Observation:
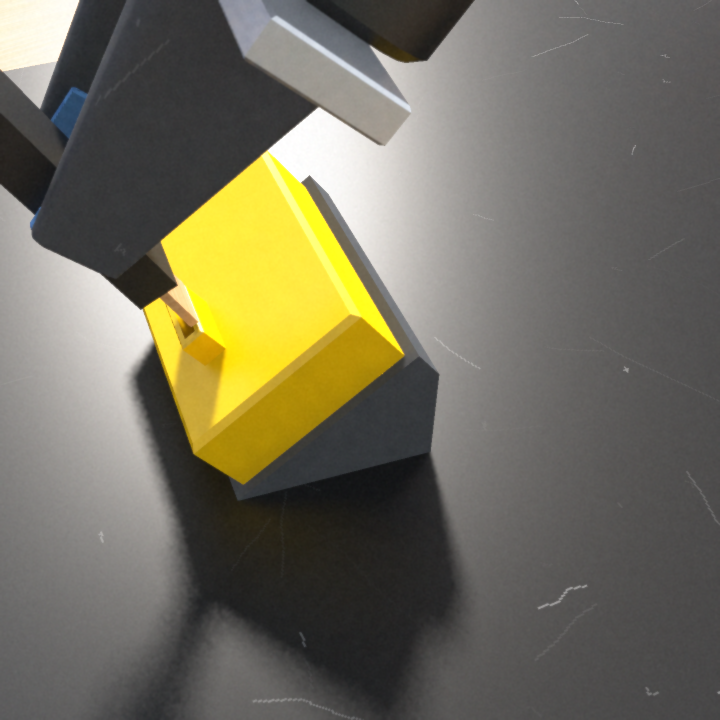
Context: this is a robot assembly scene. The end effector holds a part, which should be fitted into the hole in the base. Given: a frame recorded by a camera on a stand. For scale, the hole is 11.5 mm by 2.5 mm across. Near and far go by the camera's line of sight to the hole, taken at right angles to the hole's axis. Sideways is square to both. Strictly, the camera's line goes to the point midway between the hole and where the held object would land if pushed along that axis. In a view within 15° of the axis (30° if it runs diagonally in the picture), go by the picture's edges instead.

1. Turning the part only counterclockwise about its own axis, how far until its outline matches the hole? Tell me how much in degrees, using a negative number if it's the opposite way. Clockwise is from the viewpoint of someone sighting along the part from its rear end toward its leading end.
2
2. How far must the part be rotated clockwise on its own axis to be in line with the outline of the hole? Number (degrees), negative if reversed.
-2
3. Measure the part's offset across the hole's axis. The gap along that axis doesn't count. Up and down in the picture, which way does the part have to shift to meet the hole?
Down
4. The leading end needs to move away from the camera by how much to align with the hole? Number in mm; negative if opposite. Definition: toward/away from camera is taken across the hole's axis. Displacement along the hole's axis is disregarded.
0.4
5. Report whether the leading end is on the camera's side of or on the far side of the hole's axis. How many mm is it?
0.4 mm to the camera's side
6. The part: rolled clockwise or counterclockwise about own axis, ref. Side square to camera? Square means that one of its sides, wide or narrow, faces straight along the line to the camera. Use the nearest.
Clockwise
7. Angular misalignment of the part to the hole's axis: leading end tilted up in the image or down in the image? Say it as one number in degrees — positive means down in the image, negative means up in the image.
5
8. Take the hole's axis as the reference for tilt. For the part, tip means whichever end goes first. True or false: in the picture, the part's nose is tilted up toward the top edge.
False
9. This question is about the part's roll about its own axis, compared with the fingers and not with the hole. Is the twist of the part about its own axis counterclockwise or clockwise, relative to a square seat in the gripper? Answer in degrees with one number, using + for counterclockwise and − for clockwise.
1
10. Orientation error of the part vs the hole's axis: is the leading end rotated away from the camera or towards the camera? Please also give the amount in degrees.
8° away
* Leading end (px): (187, 305)
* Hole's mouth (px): (182, 315)
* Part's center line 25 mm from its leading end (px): (110, 231)
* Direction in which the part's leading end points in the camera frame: [0.41, 0.47, 0.78]
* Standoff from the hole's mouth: 0.7 mm
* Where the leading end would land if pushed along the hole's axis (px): (190, 307)
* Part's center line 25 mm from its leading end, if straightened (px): (92, 233)
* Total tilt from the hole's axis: 9°
